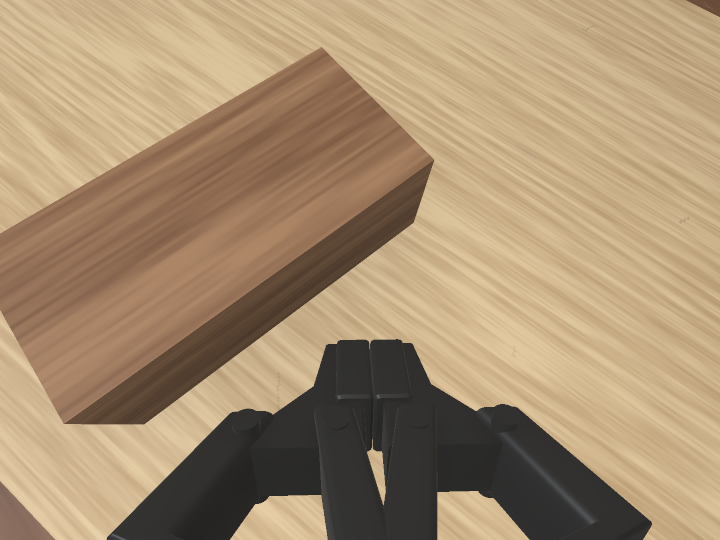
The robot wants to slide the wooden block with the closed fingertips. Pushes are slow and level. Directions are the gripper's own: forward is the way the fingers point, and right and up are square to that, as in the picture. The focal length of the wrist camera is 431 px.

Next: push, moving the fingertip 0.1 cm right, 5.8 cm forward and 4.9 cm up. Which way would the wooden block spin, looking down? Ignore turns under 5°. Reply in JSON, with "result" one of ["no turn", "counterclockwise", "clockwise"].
{"result": "counterclockwise"}
